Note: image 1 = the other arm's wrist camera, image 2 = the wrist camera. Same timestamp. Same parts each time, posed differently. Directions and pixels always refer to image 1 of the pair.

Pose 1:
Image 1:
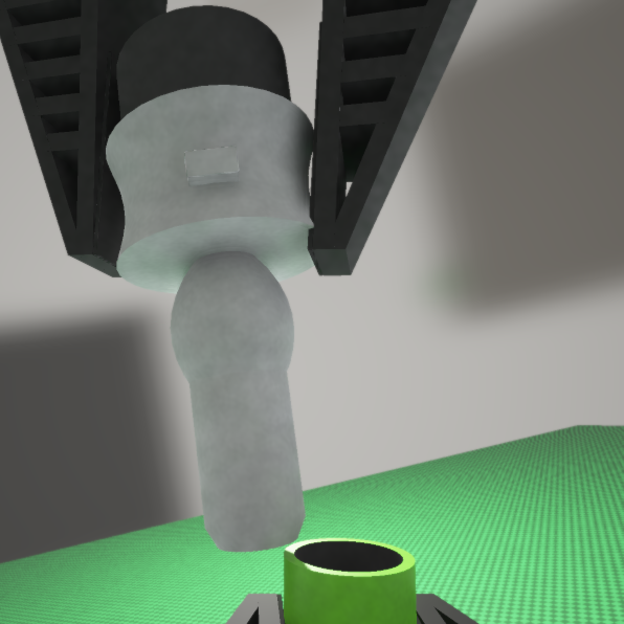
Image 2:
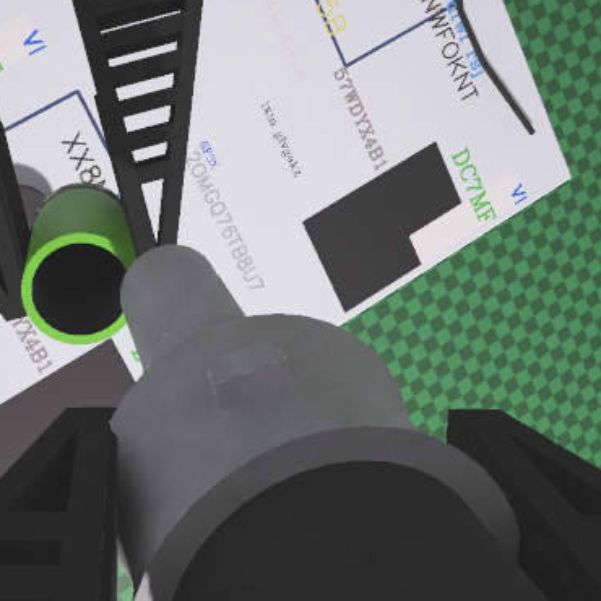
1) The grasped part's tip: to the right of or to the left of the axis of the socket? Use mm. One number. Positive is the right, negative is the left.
-11.3
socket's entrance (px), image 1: [347, 554]

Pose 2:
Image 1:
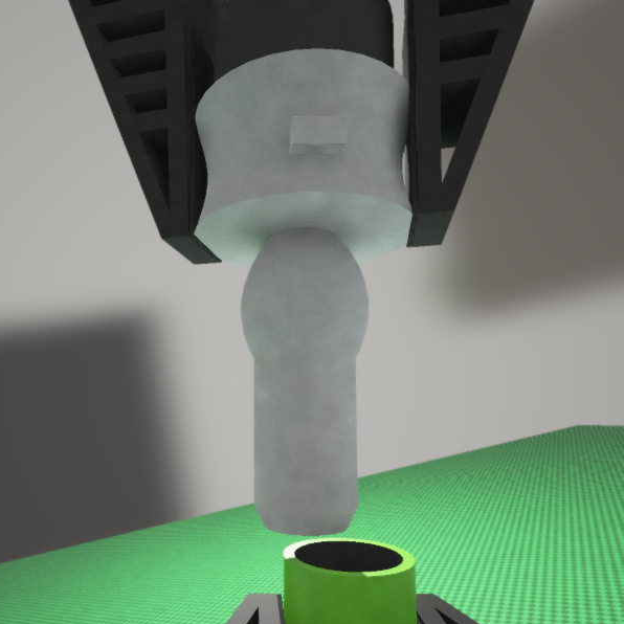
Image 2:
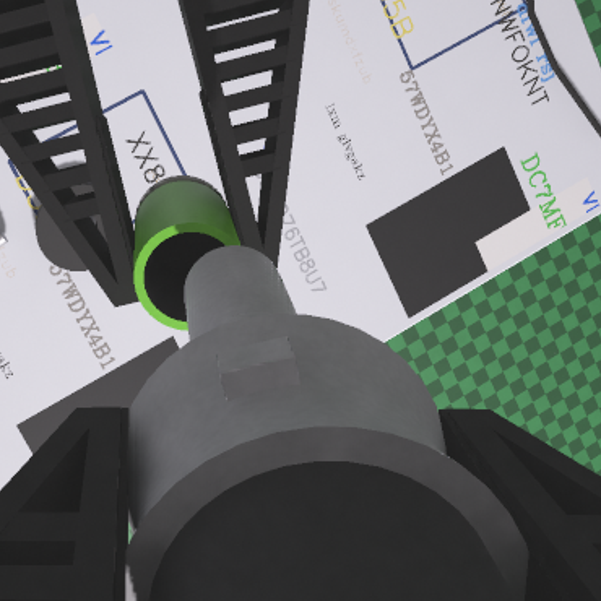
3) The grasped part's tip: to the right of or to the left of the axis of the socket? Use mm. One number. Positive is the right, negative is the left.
-5.2
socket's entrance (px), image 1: [347, 554]

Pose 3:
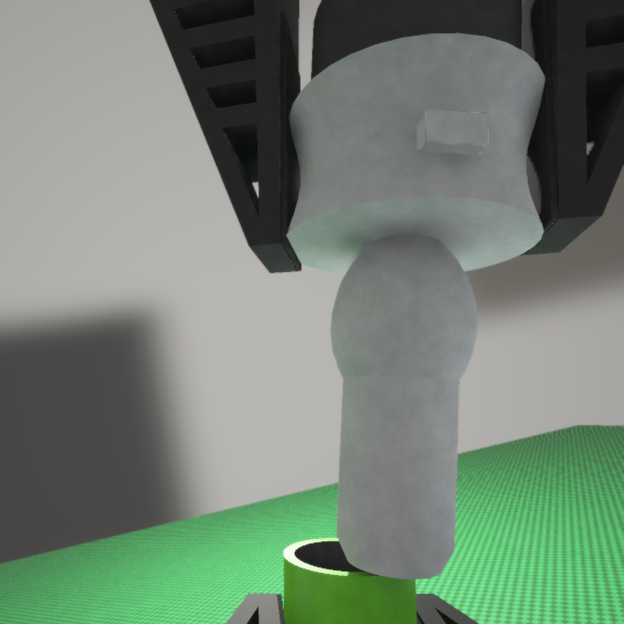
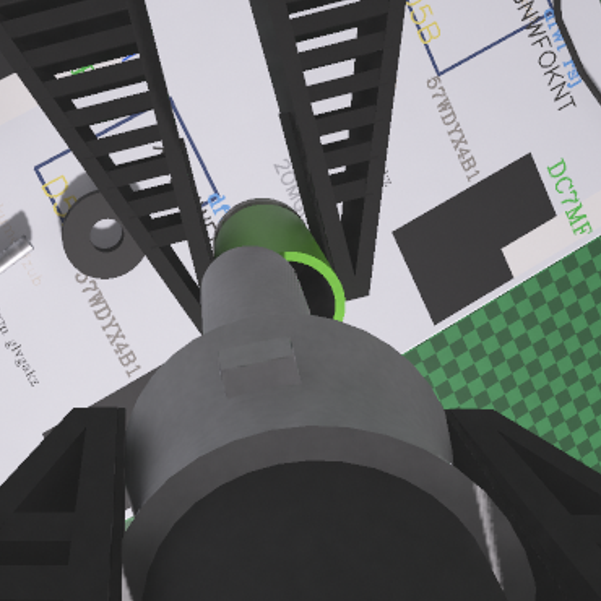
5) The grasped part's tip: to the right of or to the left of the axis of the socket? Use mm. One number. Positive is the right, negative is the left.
5.3
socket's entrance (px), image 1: [347, 554]
